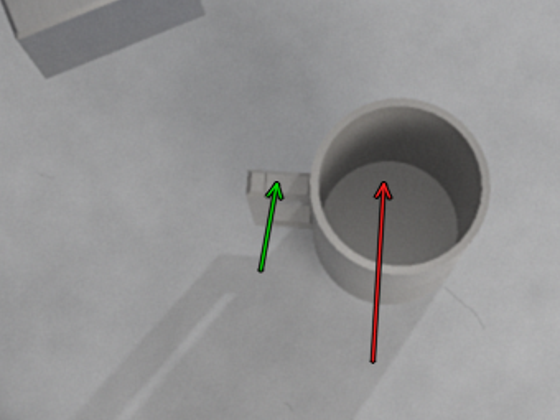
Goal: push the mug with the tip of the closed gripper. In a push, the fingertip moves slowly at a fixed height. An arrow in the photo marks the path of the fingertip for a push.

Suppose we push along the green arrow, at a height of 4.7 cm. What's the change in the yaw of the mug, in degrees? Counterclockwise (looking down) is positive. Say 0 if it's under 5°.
-33
